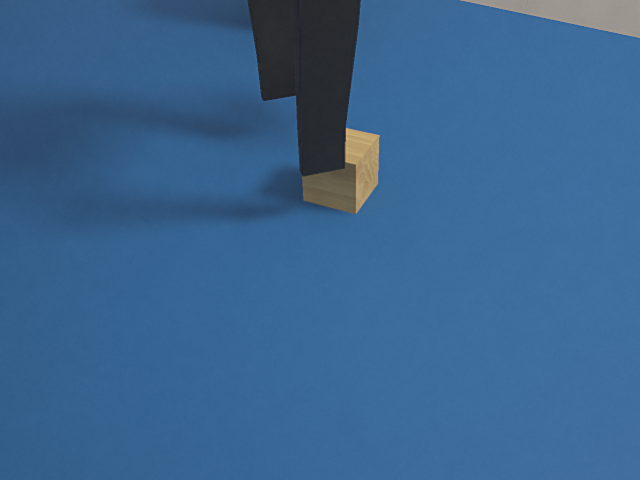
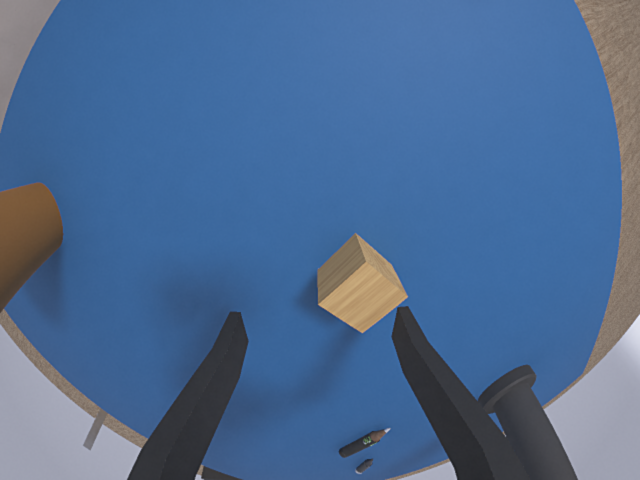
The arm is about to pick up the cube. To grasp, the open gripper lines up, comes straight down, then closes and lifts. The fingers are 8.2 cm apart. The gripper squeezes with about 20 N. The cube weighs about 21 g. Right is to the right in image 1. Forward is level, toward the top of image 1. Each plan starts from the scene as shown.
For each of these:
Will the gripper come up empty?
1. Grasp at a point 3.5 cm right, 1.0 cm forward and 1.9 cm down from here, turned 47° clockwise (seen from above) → Yes.
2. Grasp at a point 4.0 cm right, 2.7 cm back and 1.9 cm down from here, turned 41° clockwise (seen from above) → No.
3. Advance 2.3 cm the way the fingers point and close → Yes.
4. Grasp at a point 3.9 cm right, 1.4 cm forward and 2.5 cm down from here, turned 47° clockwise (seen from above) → Yes.
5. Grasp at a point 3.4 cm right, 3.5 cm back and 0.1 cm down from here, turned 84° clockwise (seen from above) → Yes.
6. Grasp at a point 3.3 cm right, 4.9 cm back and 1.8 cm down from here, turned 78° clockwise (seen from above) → Yes.
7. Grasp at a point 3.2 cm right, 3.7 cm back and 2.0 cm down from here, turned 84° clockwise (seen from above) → Yes.
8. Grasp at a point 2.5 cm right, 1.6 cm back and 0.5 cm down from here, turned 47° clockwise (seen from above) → No.
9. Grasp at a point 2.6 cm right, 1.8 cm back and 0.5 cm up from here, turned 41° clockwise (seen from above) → Yes.
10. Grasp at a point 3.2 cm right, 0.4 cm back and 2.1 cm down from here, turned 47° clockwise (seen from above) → No.
